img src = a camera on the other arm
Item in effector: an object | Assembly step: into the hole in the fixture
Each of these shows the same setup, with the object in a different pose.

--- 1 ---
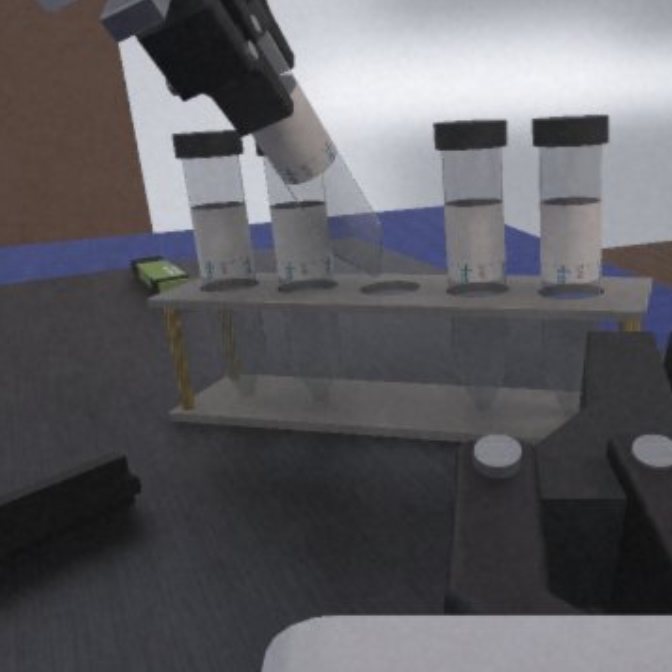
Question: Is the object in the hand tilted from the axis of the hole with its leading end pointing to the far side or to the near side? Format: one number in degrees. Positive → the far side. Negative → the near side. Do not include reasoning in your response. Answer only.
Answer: 27.9
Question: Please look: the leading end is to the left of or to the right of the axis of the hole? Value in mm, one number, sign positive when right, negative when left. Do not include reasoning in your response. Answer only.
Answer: -4
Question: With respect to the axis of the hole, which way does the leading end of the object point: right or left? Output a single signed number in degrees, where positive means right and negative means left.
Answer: 21.5
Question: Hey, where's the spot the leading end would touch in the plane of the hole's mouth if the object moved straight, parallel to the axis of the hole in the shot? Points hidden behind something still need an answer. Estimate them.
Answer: (378, 286)

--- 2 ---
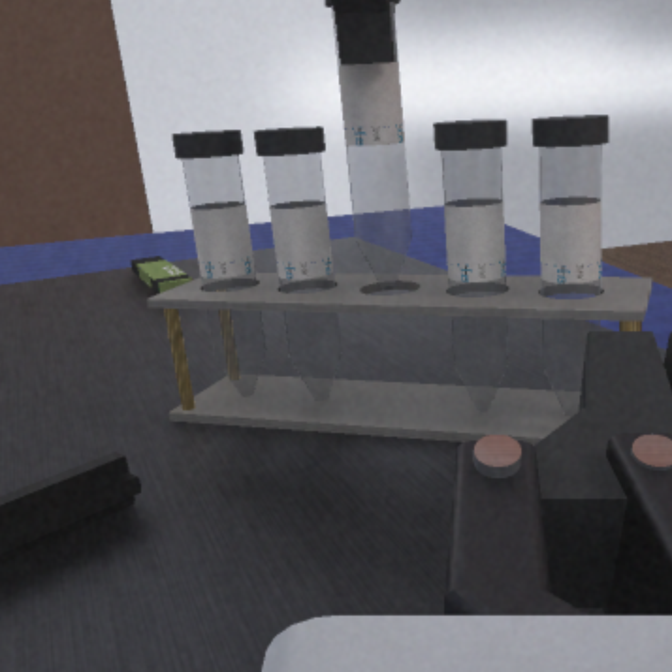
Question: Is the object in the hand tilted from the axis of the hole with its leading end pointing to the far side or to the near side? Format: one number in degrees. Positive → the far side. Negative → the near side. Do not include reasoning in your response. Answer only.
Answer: 0.0
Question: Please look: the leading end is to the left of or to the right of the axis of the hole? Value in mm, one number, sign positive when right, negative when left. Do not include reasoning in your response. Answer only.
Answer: -1
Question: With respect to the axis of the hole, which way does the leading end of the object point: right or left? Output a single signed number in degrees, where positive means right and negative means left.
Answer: 0.3
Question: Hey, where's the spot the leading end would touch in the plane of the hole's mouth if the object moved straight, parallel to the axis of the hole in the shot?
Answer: (388, 288)

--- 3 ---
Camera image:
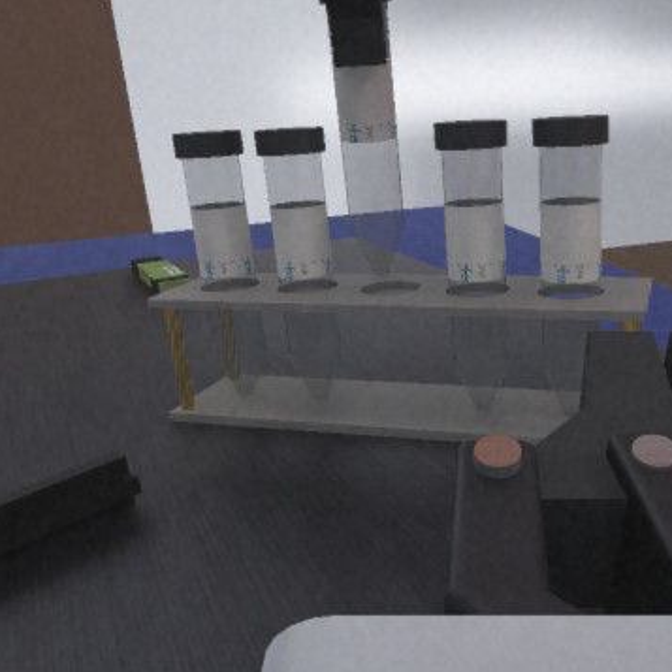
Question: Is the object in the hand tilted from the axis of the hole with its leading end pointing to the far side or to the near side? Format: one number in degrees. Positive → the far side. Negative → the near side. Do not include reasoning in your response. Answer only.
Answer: 6.1
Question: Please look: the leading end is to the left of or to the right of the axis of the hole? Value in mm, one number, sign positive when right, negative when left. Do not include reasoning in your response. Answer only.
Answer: -3
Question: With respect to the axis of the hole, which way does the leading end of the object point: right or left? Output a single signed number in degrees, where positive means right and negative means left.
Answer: 0.4
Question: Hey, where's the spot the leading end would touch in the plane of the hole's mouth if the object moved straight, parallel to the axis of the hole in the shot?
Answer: (382, 279)

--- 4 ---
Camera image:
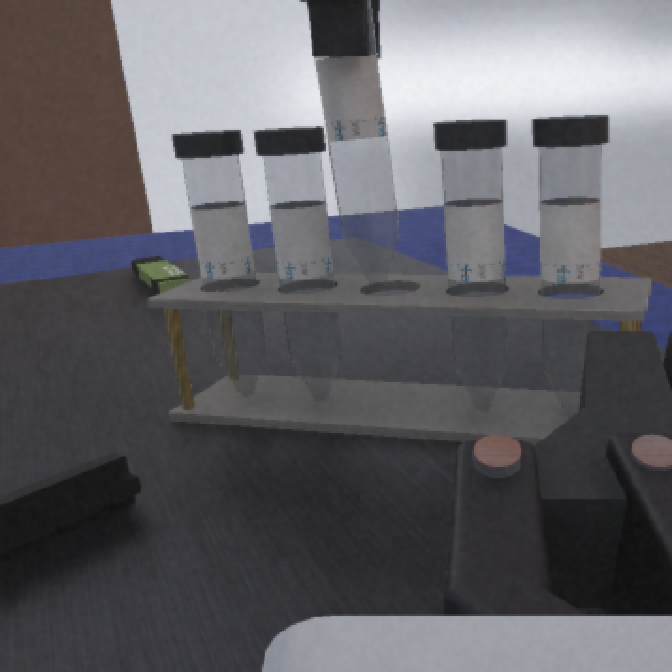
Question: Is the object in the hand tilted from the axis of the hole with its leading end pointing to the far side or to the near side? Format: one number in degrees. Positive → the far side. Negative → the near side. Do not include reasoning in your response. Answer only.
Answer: -0.6
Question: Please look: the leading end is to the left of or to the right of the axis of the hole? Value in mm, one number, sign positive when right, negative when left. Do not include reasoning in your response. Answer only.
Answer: -4
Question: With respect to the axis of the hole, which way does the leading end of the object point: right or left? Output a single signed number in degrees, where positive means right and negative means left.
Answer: 2.9
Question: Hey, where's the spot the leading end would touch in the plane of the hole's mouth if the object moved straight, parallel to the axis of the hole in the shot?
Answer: (379, 292)

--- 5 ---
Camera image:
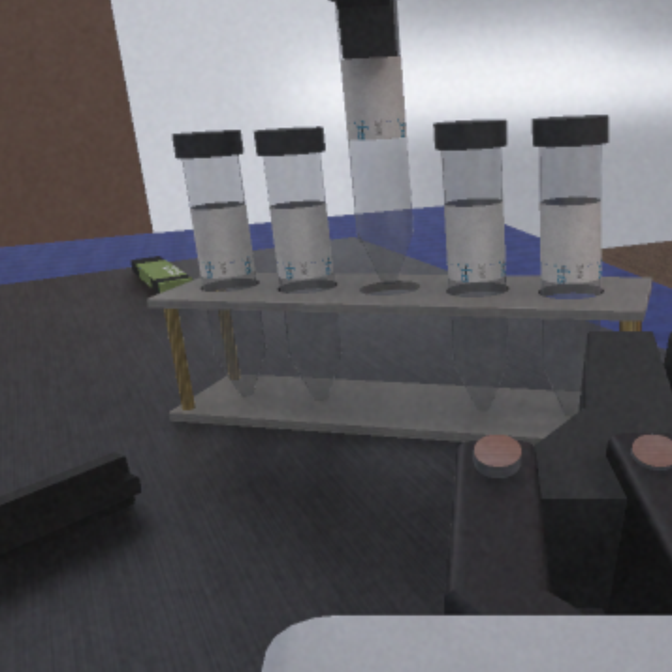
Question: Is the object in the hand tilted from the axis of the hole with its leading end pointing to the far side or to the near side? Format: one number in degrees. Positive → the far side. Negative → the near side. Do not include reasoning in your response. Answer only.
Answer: 0.0
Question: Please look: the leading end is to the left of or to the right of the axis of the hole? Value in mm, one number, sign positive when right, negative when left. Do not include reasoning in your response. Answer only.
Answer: 0
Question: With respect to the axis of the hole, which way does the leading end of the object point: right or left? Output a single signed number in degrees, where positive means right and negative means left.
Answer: 0.0
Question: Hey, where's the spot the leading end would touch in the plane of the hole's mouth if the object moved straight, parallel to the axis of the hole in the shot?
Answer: (390, 288)

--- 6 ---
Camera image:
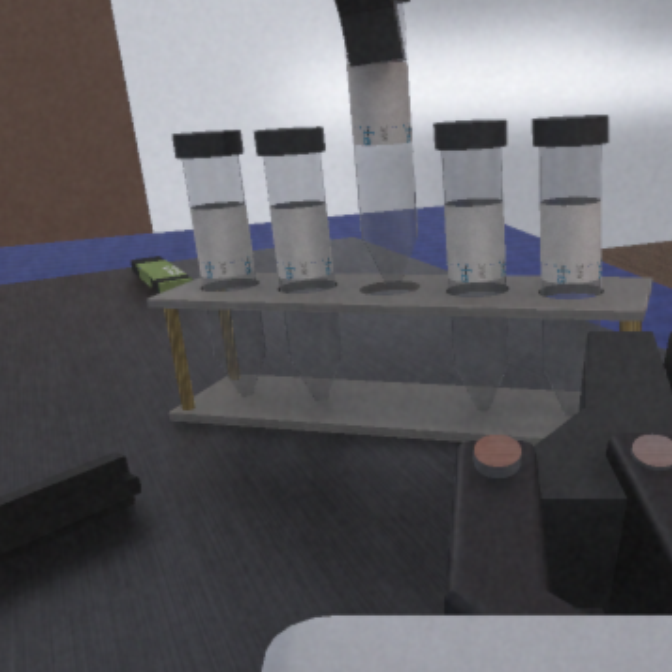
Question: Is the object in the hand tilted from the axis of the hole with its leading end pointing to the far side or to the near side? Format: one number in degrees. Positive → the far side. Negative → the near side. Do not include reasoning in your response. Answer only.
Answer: 1.9
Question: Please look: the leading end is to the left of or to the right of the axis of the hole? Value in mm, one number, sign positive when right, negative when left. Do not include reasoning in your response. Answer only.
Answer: 1
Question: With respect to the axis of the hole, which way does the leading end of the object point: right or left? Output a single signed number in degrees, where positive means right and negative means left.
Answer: -0.5
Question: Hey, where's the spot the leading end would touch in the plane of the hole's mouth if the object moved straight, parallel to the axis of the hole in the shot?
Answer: (393, 286)

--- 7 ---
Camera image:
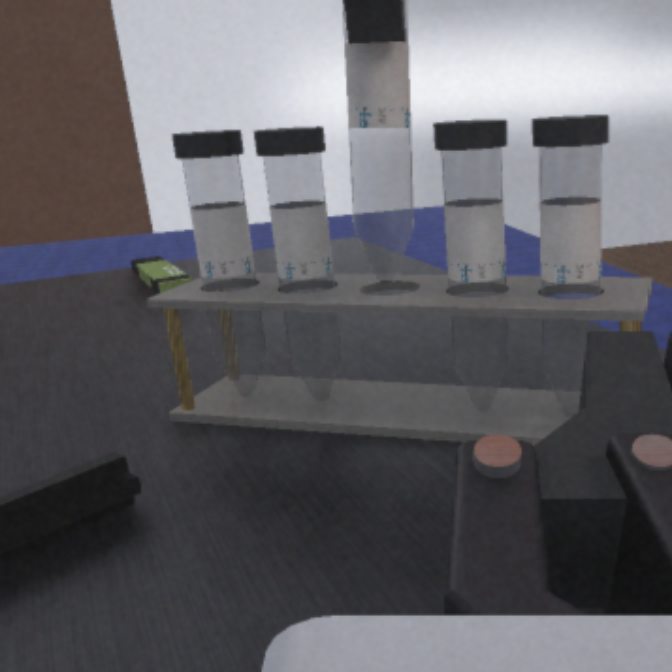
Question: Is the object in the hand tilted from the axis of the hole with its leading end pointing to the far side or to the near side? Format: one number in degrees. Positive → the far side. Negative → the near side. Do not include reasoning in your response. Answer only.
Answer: -2.0
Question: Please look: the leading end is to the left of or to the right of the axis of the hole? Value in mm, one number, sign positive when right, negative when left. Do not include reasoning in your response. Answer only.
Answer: -1
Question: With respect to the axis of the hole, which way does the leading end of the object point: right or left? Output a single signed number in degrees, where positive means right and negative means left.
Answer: -2.6
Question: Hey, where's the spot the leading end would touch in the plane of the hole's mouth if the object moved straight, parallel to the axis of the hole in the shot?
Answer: (387, 298)
